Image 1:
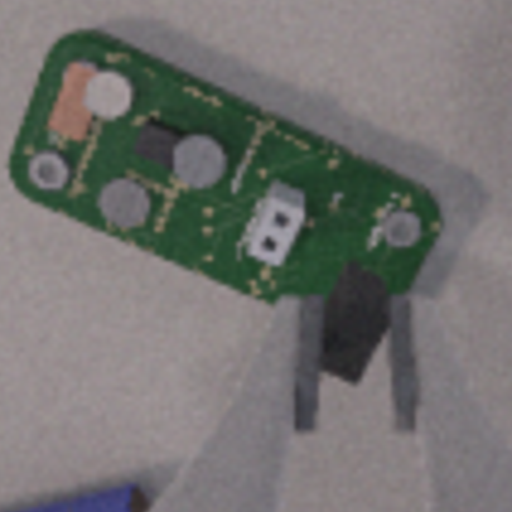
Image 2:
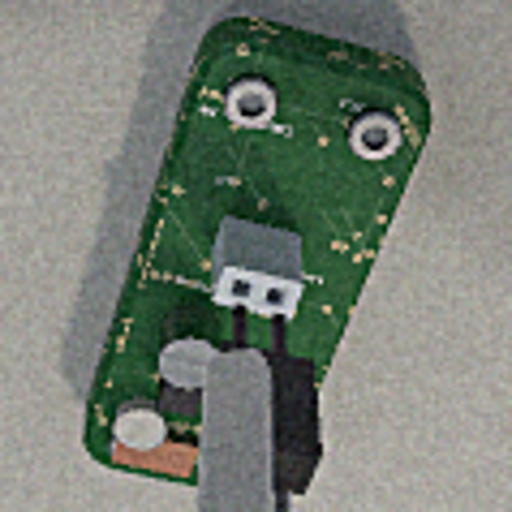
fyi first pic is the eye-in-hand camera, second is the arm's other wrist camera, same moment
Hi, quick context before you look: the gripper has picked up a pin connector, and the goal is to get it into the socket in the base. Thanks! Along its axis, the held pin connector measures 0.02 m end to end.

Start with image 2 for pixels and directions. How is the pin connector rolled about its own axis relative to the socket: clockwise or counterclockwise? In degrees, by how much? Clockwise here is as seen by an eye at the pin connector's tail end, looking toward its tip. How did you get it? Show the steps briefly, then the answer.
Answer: Across its tip, its midline runs from (233, 307) to (283, 319)
Matched to the socket, that would run from (233, 307) to (283, 319)
So it's rolled about 0°
=> 0°

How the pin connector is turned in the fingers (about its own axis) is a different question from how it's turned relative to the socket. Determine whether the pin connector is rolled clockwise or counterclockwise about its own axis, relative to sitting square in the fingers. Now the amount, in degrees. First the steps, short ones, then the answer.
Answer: Across its tip, its midline runs from (233, 307) to (283, 319)
Square in the fingers, that would run from (232, 316) to (284, 309)
So it's rolled about 26° clockwise
=> clockwise, 26°

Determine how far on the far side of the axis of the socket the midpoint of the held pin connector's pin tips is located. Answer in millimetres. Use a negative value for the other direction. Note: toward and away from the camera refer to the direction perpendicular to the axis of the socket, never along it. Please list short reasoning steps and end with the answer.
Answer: Image 2: tip at (258, 313), socket at (258, 293)
Image 1: tip at (346, 277), socket at (276, 232)
Let g be the gap along the axis, d the offset away from image 2's camera, and s the offset to the right in image 2
s ≈ -0.1 mm
In image 2 it looks 1.8 mm out along the axis: 0.58 g + 0.82 d = 1.8
In image 1 it looks 8.4 mm across the axis (right is positive): -1.0 d - 0.02 s = 8.4
Solving: g = 15.0 mm, d = -8.4 mm
=> -8.4
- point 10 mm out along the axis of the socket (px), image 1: (274, 257)
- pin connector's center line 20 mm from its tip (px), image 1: (354, 343)
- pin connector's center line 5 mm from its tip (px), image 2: (259, 347)
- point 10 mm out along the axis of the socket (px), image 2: (261, 355)
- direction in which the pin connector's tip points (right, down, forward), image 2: [-0.02, -0.64, 0.77]
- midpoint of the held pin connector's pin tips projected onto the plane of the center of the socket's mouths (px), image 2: (254, 220)
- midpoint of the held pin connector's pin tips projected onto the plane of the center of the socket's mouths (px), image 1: (342, 238)

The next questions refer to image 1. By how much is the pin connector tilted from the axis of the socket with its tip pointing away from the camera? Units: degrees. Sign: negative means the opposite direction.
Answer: 0
